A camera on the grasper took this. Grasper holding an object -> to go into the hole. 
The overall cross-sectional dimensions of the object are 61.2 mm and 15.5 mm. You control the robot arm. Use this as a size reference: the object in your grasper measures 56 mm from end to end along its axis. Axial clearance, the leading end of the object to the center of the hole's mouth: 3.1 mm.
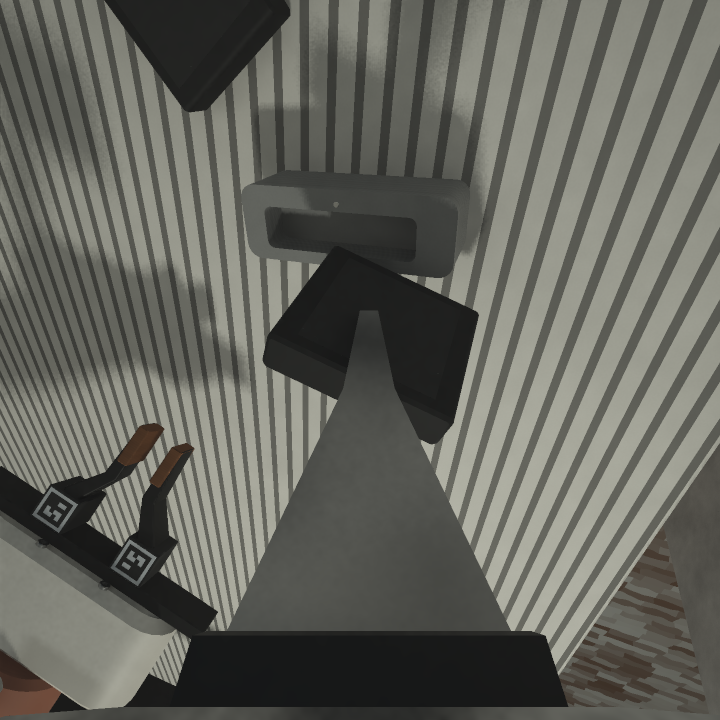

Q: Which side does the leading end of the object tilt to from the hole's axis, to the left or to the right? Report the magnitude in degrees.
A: 0°
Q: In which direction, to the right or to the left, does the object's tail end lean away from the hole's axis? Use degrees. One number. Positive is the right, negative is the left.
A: 0
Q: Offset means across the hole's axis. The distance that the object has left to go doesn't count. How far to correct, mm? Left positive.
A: 27.1 mm
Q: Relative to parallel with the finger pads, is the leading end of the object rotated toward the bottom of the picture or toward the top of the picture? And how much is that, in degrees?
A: Up, 12°
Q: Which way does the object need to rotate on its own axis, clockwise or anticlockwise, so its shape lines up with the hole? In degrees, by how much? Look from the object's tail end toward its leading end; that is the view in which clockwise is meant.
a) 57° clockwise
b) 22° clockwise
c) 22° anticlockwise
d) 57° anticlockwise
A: c
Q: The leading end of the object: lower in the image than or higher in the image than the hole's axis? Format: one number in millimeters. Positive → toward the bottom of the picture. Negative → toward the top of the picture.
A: 19.3
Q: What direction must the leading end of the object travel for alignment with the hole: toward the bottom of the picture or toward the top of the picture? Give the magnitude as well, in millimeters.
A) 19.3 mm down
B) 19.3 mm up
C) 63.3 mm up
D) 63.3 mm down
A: B
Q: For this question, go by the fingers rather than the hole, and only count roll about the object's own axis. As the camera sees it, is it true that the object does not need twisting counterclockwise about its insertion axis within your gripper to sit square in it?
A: No
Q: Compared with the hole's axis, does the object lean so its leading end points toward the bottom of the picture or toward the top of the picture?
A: Up
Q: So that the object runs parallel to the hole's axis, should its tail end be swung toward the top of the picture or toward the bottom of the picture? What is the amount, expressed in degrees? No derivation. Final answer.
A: Up, 10°
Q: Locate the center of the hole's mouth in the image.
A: (337, 233)
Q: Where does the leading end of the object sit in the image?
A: (401, 291)
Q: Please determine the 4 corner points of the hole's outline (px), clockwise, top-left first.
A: (263, 206), (417, 218), (415, 262), (268, 247)
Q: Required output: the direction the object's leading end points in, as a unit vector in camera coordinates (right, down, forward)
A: [0.31, -0.65, 0.70]
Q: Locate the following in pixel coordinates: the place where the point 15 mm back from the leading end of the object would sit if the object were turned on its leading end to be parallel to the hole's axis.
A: (390, 308)
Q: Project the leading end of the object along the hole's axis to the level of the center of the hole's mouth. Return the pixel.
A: (403, 288)
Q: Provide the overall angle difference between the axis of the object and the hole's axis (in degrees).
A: 10°
